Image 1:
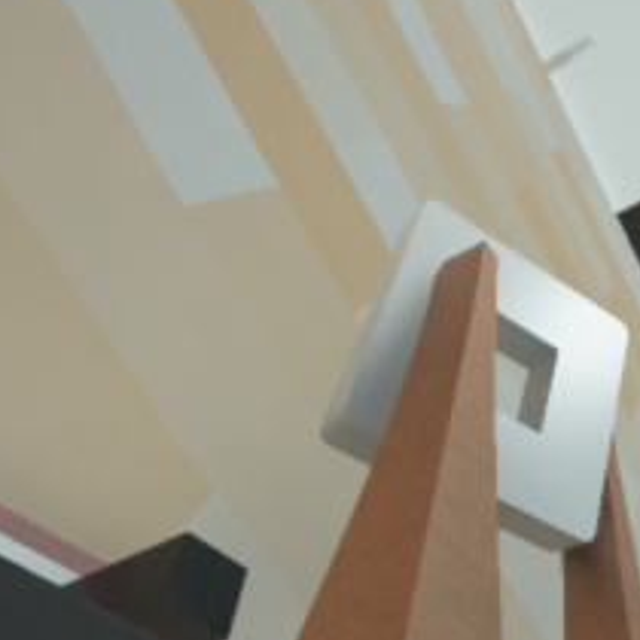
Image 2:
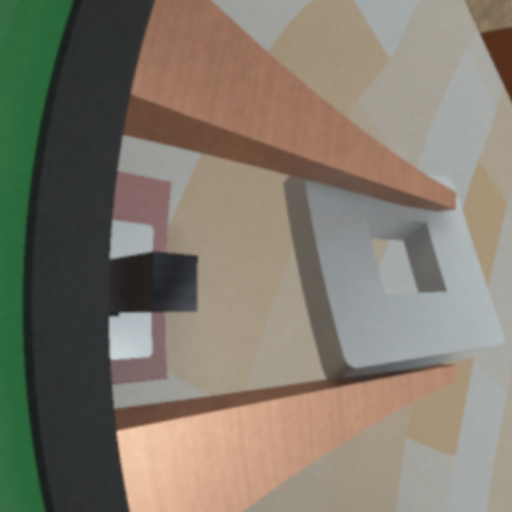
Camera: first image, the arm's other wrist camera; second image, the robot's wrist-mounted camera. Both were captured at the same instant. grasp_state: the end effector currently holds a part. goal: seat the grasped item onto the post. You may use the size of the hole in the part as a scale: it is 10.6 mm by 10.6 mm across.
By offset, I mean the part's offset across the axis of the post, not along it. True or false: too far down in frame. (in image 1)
False
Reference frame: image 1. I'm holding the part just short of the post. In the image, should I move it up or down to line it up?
down
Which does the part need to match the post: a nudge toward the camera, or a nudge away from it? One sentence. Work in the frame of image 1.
It needs a nudge toward the camera.
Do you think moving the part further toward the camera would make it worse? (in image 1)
No
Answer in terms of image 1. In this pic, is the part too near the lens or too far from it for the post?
Too far
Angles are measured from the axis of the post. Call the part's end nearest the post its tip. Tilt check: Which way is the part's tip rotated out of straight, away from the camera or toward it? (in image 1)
The tip is rotated 27° away from the camera.
